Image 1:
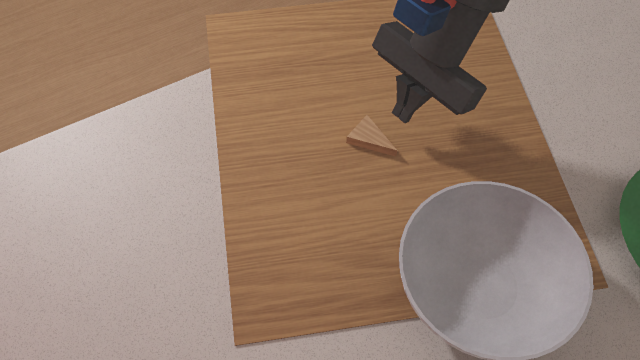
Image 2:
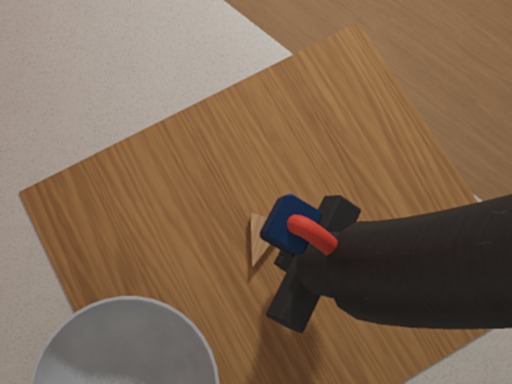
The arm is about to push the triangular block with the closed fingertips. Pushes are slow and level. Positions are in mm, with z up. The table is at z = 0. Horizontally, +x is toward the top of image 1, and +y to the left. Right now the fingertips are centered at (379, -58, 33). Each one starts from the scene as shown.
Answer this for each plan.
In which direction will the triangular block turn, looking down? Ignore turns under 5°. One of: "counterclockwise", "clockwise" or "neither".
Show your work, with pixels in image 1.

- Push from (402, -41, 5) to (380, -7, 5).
Center of mass: (369, 136)
Path: (380, 115) to (351, 130)
Looking along the push, its line passes 18 mm right of the center of mass.
Pushing on the right turns it counterclockwise.
Answer: counterclockwise

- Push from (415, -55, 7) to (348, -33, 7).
Center of mass: (369, 136)
Path: (392, 105) to (376, 154)
Looking along the push, its line passes 13 mm left of the center of mass.
Pushing on the left turns it clockwise.
Answer: clockwise

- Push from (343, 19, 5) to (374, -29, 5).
Center of mass: (369, 136)
Path: (328, 158) to (371, 136)
The line of the push goes through the center of mass.
The fingertip meets that side 39° from head-on, so it slides along it, and the force ends up left of the center of mass.
That turns it clockwise.
Answer: clockwise

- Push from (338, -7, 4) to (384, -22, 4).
Center of mass: (369, 136)
Path: (352, 163) to (364, 129)
Looking along the push, its line passes 9 mm left of the center of mass.
Pushing on the left turns it clockwise.
Answer: clockwise

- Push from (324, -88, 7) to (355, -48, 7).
Center of mass: (369, 136)
Path: (429, 173) to (389, 148)
The line of the push goes through the center of mass.
That leaves almost no lever to turn it.
Answer: neither

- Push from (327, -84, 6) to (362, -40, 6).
Center of mass: (369, 136)
Path: (424, 171) to (381, 144)
The line of the push goes through the center of mass.
That leaves almost no lever to turn it.
Answer: neither

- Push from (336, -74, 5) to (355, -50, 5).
Center of mass: (369, 136)
Path: (414, 165) to (391, 150)
Looking along the push, its line passes 1 mm right of the center of mass.
That leaves almost no lever to turn it.
Answer: neither

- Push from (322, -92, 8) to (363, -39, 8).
Center of mass: (369, 136)
Path: (432, 174) to (380, 142)
The line of the push goes through the center of mass.
That leaves almost no lever to turn it.
Answer: neither
